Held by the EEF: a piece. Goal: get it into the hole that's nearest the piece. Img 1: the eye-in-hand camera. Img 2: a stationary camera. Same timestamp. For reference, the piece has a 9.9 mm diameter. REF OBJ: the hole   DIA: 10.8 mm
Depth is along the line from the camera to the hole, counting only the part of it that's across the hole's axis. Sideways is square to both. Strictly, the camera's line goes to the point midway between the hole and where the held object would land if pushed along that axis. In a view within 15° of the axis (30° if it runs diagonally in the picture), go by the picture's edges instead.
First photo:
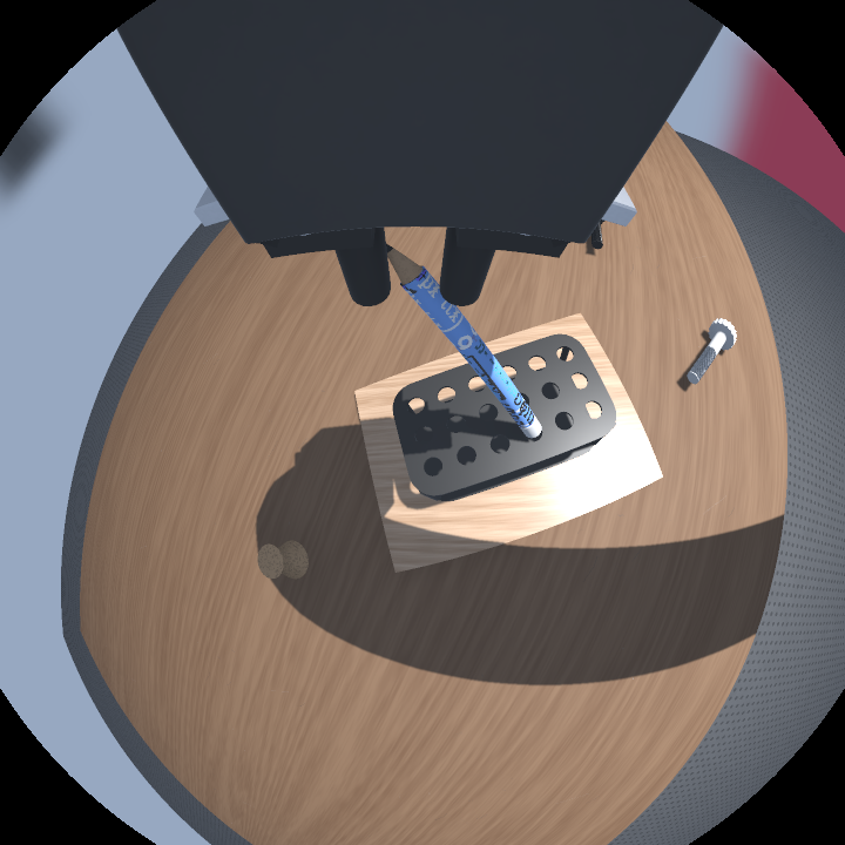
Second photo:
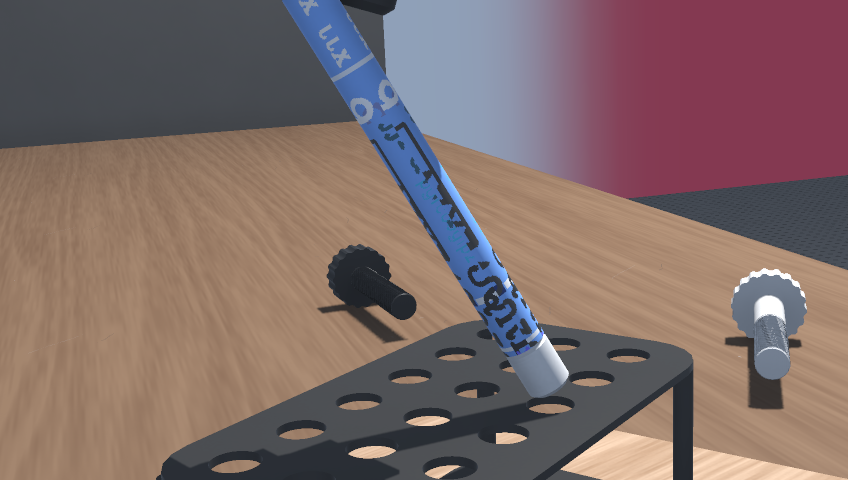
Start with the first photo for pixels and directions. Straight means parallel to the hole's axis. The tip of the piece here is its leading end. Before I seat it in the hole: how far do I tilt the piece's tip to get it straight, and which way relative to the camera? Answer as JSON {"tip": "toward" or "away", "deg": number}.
{"tip": "away", "deg": 5}

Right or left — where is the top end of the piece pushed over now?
It is pushed over to the left.

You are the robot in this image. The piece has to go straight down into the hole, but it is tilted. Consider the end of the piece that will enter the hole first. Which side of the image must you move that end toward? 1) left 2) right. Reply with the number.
1

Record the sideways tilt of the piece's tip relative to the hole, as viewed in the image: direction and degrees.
Right, 28°
